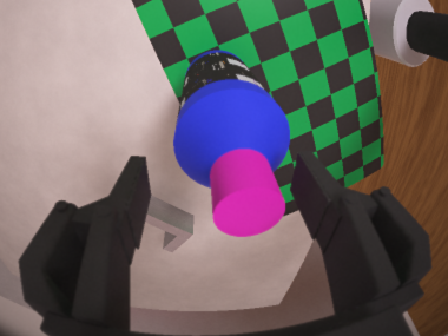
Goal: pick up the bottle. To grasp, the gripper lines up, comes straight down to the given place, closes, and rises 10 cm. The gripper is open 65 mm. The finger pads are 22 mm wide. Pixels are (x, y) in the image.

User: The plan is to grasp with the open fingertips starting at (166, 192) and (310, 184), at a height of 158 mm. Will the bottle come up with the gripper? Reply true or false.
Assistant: true
